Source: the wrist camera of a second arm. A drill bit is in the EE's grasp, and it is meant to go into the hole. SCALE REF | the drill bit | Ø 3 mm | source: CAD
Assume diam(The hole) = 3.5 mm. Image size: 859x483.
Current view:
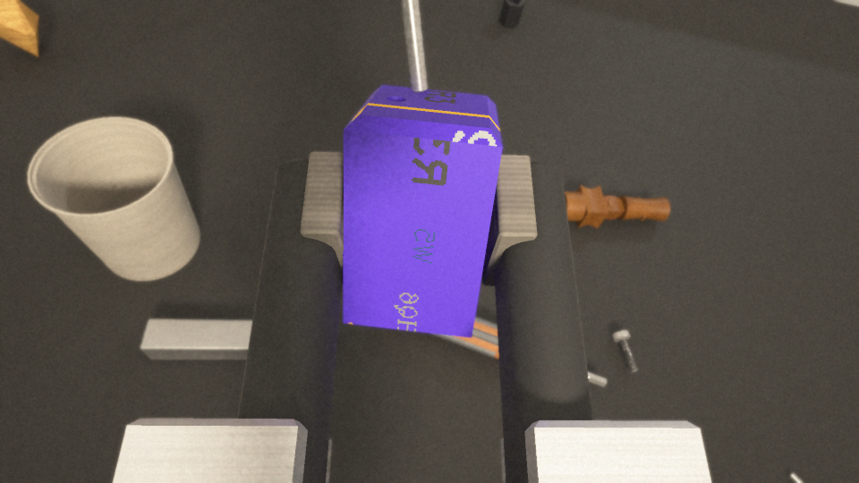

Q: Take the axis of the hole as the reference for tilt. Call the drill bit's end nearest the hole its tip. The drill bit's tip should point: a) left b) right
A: a
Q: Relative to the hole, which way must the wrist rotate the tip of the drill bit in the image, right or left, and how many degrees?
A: Left, 11.0 degrees
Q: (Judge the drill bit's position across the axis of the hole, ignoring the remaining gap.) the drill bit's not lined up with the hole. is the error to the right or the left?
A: to the right
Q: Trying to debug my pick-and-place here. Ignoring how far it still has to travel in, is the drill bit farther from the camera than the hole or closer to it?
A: Farther
